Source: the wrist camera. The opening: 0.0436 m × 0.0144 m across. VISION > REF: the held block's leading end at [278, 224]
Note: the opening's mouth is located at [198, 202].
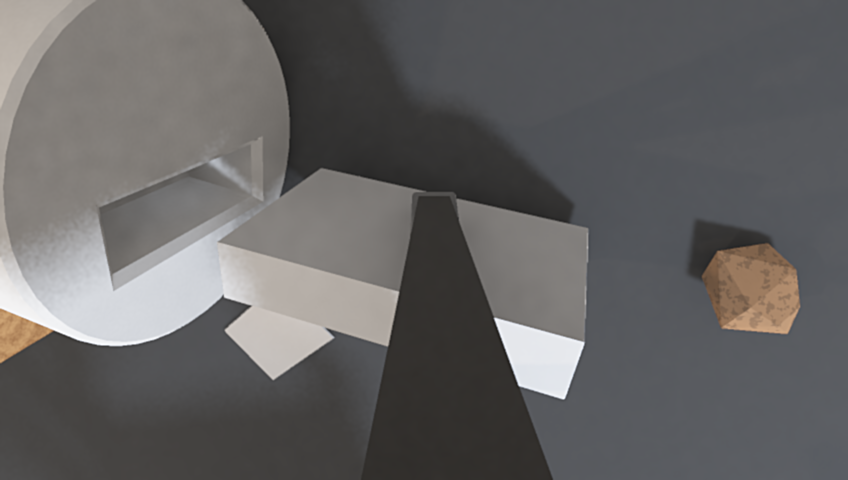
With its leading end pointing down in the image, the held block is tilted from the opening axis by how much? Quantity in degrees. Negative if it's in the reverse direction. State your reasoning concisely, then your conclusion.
Leading end at [278, 224]
50 mm back along its center line: [483, 277]
If it were straight, that would be at [480, 287]
The difference has a component of 10.7 px up in the image
At about 4.64 px/mm, that's 10.7 / 4.64 = 2.3 mm
Its rear end leans asin(2.3 / 50) = 3° that way, so its leading end points down in the image
Answer: 3

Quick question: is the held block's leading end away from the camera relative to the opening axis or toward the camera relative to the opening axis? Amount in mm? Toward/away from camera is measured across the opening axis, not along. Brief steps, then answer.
Leading end at [278, 224], opening at [198, 202]
Gap along the axis ≈ 14.1 mm
Pushed straight in, it lands at [227, 208]
Its miss has a component of 29.5 px away from the camera
Scale that way ≈ 2.72 px/mm
Offset = 29.5 / 2.72 = 10.8 mm
Answer: 10.8 mm away

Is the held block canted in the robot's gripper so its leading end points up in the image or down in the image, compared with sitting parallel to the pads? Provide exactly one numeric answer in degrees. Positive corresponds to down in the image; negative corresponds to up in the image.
-6

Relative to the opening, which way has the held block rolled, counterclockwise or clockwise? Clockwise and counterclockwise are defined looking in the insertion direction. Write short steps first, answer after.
Across its leading end, its midline runs from [276, 199] to [279, 248]
Matched to the opening, that would run from [277, 198] to [279, 248]
So it's rolled about 2° counterclockwise
Answer: counterclockwise

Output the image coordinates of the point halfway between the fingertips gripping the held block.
[433, 244]

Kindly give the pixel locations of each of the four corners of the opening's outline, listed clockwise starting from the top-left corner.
[107, 210], [257, 146], [258, 197], [120, 277]

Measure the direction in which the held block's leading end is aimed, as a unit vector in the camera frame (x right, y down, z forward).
[-0.95, -0.23, 0.21]

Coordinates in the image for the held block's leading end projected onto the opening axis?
[253, 219]
